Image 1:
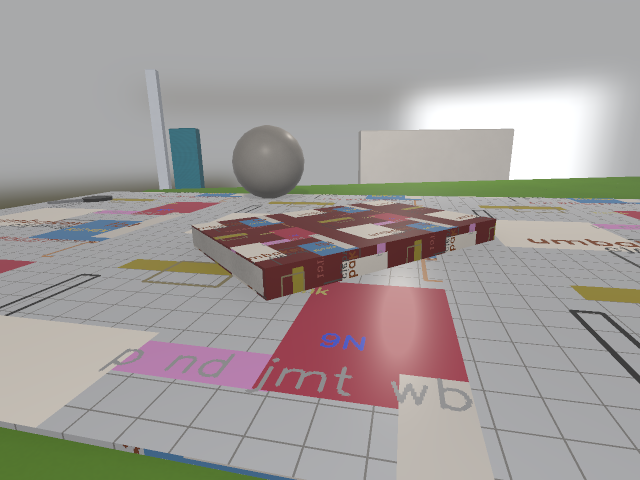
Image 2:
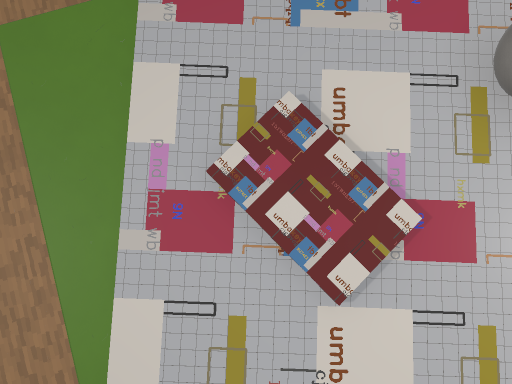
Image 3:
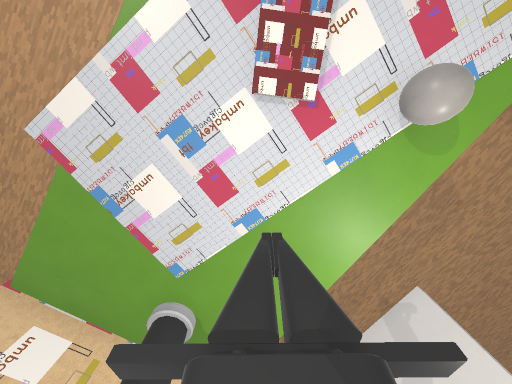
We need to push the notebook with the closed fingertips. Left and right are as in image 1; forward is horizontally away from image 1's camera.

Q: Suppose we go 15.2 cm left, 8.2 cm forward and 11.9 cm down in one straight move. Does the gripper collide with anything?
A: No
